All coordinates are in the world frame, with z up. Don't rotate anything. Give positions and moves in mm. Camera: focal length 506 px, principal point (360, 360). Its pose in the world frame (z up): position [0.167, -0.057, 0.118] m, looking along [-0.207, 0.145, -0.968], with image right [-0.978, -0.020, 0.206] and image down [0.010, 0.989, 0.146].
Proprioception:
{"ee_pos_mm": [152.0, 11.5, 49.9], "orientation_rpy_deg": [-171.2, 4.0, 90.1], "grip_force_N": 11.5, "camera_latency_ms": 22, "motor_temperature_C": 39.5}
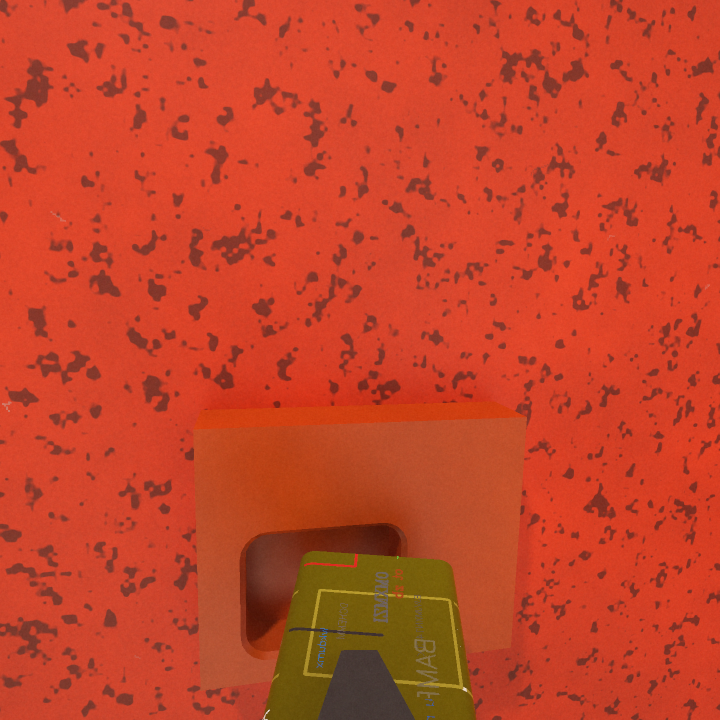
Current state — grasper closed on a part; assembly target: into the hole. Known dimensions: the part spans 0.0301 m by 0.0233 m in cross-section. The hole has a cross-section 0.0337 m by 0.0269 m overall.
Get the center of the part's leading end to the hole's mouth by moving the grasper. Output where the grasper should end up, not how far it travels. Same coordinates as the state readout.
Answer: [160.8, 13.2, 41.9]
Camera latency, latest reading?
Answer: 22 ms
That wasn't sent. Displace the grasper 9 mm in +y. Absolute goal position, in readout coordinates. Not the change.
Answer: [152.0, 20.5, 49.9]
